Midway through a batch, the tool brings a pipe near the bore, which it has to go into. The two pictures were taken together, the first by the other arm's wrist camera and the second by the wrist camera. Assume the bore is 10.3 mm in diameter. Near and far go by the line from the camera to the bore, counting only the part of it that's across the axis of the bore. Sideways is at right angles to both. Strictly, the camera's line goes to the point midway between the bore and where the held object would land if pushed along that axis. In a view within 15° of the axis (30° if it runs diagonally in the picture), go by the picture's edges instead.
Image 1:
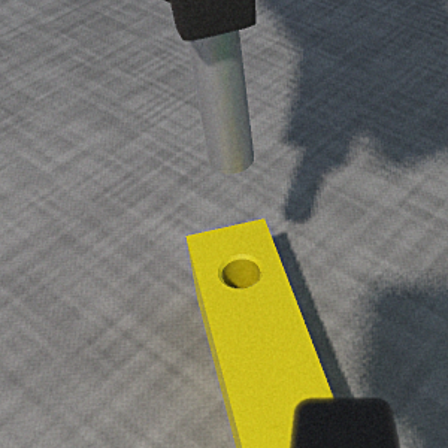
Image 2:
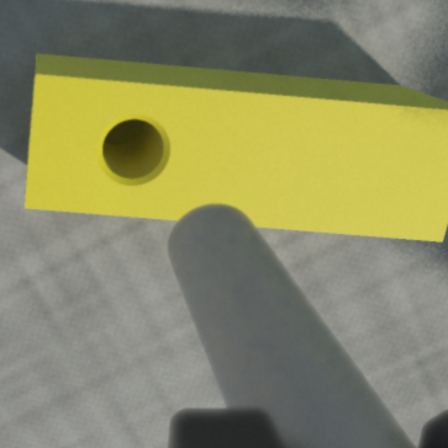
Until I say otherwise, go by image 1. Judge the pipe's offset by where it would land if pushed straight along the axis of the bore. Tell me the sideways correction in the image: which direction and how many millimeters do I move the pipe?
Left, 0.7 mm
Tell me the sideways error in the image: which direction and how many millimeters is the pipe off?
Right, 0.7 mm
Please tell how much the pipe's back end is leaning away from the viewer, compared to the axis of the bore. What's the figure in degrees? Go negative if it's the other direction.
0
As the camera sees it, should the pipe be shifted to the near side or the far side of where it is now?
the far side
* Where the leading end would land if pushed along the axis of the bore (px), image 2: (156, 152)
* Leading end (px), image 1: (231, 158)
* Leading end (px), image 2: (212, 245)
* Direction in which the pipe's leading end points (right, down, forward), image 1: [0.05, 0.71, 0.71]
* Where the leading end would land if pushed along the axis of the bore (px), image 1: (244, 281)
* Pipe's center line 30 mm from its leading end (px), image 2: (300, 407)
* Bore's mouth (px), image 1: (240, 271)
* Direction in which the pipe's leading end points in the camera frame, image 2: [0.00, -0.36, 0.93]
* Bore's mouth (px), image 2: (133, 150)
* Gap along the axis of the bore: 42.1 mm
